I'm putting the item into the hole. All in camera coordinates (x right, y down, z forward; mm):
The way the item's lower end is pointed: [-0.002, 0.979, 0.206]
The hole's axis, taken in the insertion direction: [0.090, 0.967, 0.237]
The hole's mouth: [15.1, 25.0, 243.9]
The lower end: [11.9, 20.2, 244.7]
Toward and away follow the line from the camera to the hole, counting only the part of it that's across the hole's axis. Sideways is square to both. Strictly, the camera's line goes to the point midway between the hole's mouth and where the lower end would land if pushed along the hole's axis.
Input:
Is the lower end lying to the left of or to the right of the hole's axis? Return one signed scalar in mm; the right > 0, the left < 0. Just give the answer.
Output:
-3
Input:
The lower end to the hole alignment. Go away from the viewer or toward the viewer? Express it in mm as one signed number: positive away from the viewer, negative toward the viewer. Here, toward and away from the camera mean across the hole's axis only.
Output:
-2
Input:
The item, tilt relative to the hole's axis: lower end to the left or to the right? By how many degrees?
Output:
Left, 5 deg
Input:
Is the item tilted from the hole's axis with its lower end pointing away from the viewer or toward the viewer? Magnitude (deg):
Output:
Toward, 2 deg
